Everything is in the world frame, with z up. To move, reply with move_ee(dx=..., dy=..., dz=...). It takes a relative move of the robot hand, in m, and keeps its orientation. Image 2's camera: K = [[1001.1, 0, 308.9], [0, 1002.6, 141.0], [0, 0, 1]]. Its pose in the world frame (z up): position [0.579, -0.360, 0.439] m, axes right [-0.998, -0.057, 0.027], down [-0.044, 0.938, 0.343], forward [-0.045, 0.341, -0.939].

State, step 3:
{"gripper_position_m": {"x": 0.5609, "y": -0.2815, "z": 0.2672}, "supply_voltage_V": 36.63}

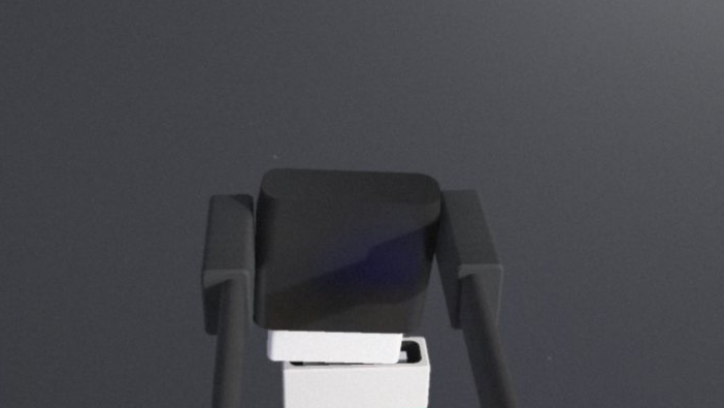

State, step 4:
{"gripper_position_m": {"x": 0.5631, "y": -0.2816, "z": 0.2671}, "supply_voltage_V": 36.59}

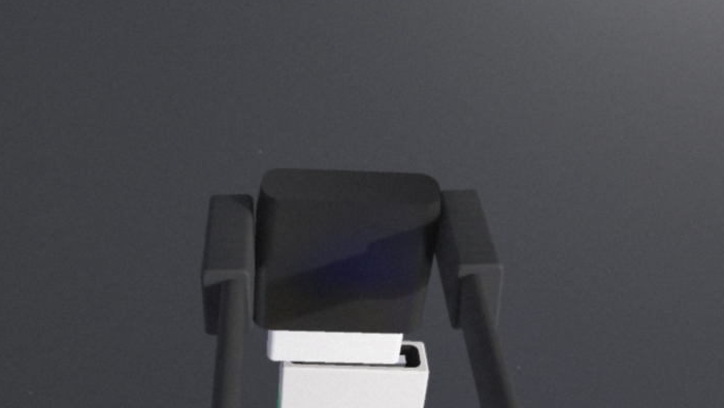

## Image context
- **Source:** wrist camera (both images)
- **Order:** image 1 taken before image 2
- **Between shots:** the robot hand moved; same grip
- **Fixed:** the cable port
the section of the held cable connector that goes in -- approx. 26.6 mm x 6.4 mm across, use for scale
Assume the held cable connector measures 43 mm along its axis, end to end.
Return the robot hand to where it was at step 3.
move_ee(dx=-0.0022, dy=0.0001, dz=0.0001)
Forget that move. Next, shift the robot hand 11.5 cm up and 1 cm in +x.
move_ee(dx=0.0100, dy=0.0000, dz=0.1150)
